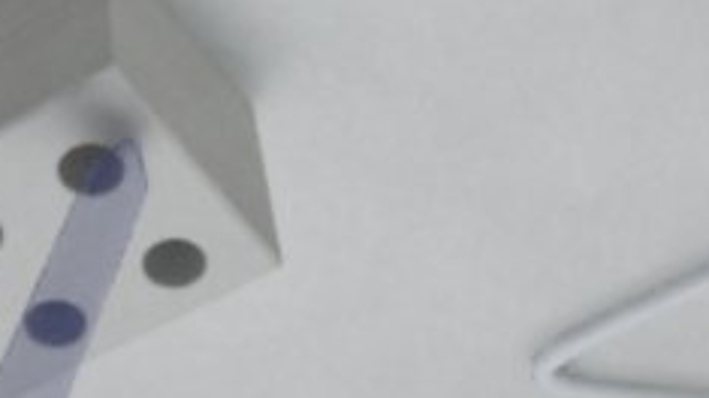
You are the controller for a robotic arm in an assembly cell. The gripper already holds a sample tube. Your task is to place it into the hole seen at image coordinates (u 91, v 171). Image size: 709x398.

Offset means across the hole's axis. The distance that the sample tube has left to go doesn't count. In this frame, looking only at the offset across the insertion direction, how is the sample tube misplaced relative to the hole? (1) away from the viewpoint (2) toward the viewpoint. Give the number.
2
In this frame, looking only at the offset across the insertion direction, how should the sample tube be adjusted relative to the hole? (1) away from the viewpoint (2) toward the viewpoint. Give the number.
1
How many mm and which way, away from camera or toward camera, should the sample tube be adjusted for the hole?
5 mm away from the camera.
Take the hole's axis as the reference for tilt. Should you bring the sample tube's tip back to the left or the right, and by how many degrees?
The left, 18°
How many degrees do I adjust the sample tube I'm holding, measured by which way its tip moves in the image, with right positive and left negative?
-18°
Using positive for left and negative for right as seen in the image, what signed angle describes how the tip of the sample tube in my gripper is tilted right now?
-18°
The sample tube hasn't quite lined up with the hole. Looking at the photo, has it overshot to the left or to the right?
It has overshot to the right.
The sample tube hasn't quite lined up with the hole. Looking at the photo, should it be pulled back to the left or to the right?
It should be pulled back to the left.
